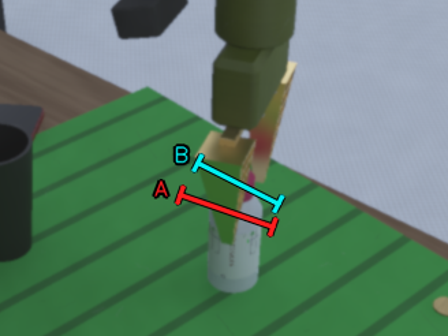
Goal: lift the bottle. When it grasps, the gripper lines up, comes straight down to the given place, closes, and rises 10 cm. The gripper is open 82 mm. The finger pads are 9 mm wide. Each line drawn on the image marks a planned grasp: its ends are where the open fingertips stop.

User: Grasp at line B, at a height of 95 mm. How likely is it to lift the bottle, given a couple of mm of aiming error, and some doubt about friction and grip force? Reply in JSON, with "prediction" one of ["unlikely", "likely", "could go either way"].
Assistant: {"prediction": "likely"}
